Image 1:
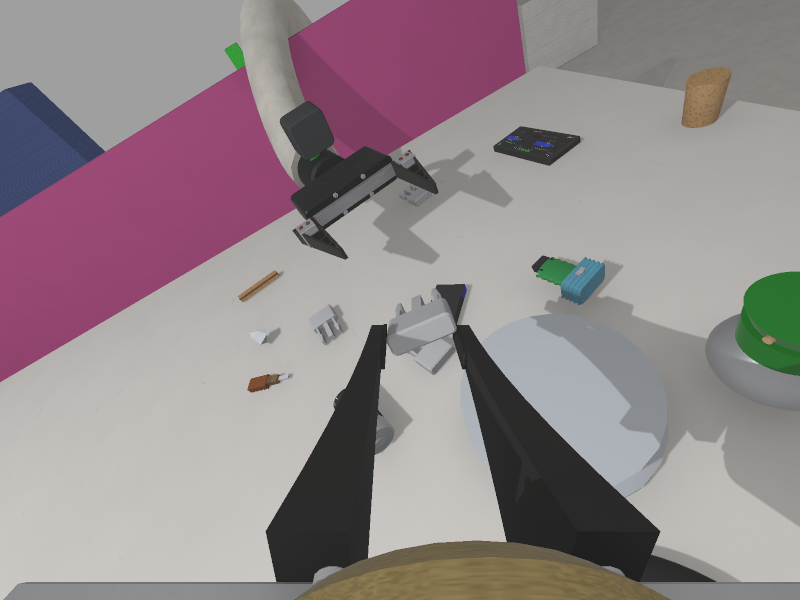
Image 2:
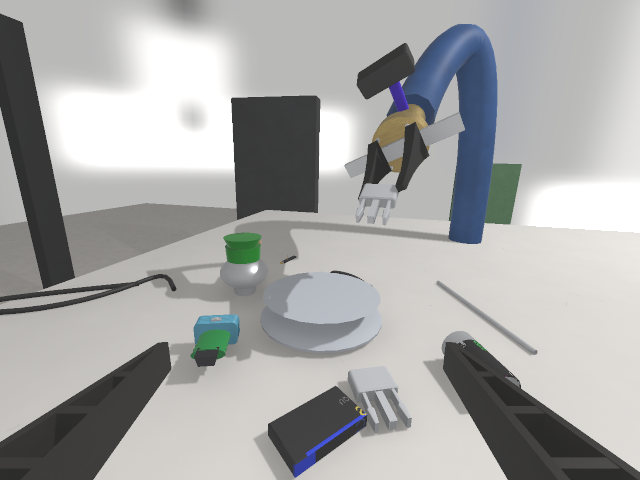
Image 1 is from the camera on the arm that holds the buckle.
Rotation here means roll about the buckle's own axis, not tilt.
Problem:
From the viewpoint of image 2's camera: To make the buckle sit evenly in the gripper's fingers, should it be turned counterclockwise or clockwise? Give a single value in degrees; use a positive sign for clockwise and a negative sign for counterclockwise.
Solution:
-25
